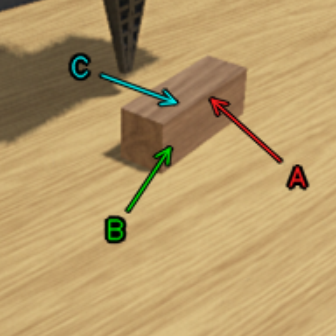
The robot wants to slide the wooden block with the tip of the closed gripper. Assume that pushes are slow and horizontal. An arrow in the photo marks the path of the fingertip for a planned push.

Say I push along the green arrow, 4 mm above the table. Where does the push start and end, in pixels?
From [128, 210] to [169, 148]

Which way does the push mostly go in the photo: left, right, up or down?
up

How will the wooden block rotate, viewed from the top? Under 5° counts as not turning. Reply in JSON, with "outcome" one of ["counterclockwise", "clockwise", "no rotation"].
{"outcome": "no rotation"}
